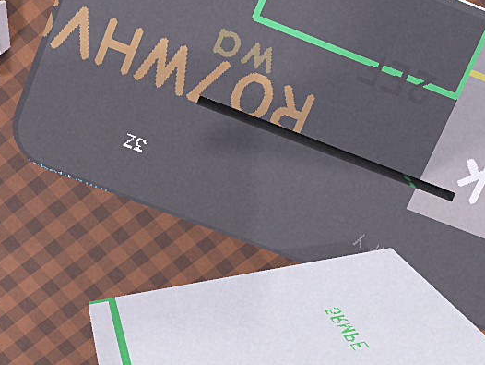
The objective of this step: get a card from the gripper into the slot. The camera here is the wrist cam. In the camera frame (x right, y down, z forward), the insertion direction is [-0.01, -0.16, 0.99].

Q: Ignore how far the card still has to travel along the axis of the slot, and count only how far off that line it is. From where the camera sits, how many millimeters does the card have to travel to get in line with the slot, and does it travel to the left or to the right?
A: 19.6 mm, to the right

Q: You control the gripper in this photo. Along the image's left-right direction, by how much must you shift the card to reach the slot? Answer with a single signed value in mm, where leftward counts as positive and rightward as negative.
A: -19.6 mm

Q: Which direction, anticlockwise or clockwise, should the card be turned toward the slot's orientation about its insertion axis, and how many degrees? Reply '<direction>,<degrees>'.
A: clockwise,22.6

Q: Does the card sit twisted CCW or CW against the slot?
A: It sits twisted 22.6° CCW.

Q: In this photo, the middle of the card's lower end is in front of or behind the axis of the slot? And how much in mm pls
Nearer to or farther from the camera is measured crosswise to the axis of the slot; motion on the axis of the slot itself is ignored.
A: behind, 9.7 mm

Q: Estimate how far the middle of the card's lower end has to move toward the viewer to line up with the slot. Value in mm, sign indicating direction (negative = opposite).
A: 9.7

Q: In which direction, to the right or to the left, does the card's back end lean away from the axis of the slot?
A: right

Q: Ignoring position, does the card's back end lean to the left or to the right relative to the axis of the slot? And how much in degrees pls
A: right, 15.4°

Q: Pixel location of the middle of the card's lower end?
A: (249, 275)

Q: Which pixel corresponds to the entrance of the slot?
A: (327, 149)

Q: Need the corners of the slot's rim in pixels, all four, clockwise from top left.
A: (202, 96), (453, 192), (449, 201), (198, 105)

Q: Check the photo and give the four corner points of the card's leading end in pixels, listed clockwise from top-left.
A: (97, 299), (383, 248), (383, 253), (97, 305)

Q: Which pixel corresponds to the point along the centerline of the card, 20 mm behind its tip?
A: (295, 348)

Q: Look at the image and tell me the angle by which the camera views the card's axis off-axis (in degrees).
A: 35.6°

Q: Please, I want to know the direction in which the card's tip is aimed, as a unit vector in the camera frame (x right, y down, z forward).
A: [-0.29, -0.15, 0.95]

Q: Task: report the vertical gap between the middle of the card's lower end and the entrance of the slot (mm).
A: 20.9 mm

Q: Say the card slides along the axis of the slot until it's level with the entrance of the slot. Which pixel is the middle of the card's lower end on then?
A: (243, 217)

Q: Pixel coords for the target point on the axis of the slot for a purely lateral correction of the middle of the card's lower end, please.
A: (348, 195)
